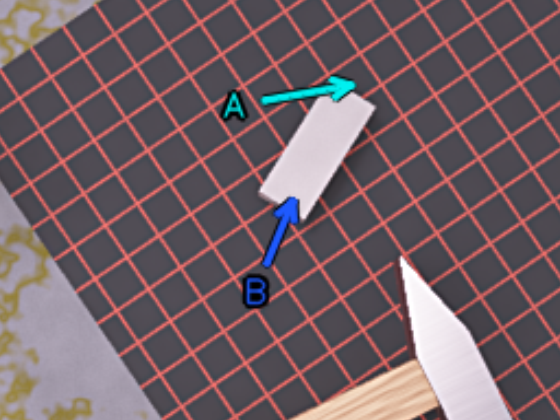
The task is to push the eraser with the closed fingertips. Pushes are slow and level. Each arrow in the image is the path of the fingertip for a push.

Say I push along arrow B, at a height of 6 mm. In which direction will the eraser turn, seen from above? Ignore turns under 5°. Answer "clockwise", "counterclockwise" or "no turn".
no turn
